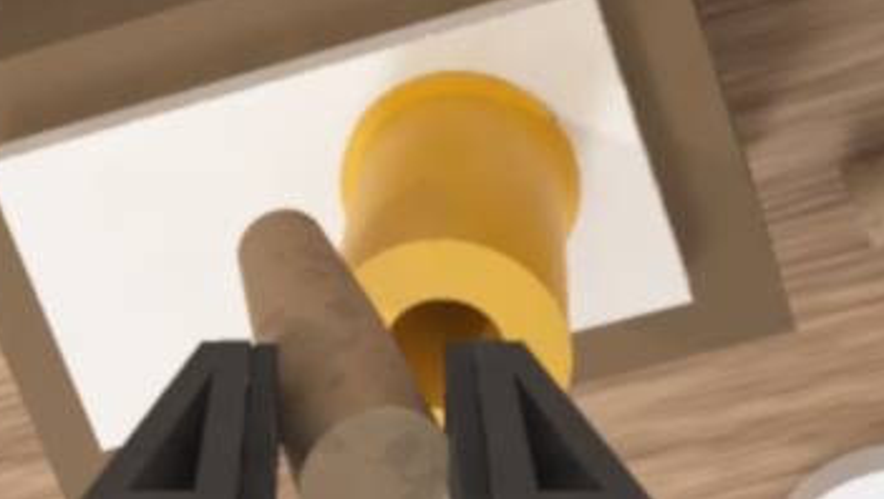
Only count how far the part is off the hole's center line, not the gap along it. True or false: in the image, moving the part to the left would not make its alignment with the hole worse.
False
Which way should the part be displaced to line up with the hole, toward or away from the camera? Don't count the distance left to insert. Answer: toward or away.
away
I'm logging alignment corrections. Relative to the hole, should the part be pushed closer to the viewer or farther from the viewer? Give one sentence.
It should be pushed farther from the viewer.
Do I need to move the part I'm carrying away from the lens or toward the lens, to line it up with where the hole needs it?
I need to move it away from the lens.
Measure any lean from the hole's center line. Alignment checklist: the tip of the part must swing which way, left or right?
right
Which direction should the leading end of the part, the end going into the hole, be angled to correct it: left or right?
right
